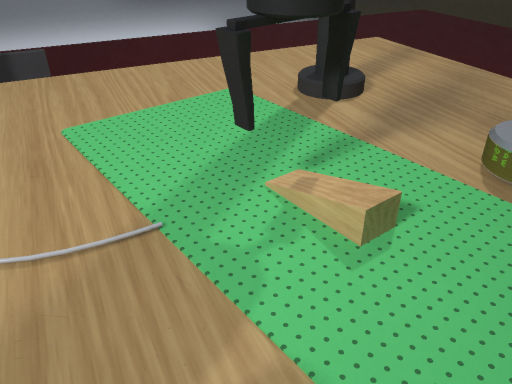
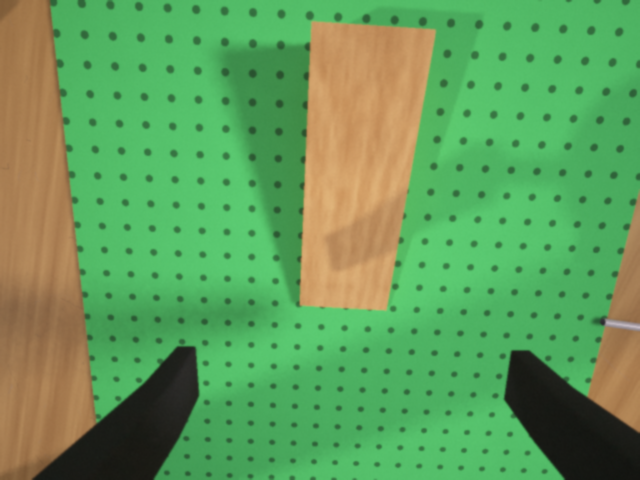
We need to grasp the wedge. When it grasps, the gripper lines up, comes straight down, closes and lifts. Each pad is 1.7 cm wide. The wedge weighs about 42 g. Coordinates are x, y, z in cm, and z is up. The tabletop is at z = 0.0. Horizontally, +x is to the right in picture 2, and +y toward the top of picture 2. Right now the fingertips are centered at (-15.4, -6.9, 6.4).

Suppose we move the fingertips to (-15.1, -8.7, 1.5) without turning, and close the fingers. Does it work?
No.

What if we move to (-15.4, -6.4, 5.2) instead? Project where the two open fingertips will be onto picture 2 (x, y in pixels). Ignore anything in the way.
(208, 335) and (491, 338)

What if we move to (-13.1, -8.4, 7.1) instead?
(275, 433) and (593, 437)

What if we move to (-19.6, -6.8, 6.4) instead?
(54, 366) and (364, 370)
